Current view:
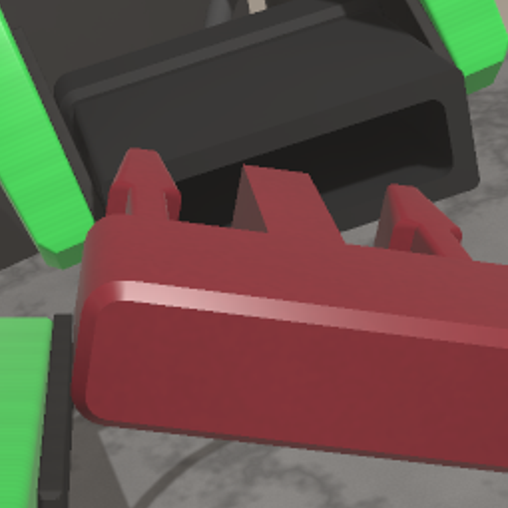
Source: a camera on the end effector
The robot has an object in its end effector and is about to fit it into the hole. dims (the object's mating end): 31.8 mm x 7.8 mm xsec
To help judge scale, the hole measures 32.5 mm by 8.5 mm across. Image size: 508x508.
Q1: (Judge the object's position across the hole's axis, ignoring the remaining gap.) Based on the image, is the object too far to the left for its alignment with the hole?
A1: Yes
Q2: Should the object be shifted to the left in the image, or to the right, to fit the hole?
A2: It should be shifted to the right.
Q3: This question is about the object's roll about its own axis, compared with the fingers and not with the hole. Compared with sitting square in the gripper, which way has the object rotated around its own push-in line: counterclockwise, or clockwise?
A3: It has rotated clockwise, by 7 degrees.
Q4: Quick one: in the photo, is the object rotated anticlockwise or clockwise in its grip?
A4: It's rotated clockwise in its grip.
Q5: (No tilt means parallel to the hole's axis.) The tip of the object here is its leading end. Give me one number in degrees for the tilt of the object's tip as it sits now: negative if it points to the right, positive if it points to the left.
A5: -7°
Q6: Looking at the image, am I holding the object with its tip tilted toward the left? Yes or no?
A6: No
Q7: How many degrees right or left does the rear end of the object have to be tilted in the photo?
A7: 7° right.
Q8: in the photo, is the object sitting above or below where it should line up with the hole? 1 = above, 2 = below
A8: 2
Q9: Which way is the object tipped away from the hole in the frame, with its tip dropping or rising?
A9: dropping
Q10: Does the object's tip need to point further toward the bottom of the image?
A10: No
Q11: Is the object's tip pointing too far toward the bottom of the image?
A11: Yes
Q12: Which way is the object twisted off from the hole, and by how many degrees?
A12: Clockwise, 24°
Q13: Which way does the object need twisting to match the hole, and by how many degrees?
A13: Counterclockwise, 24°
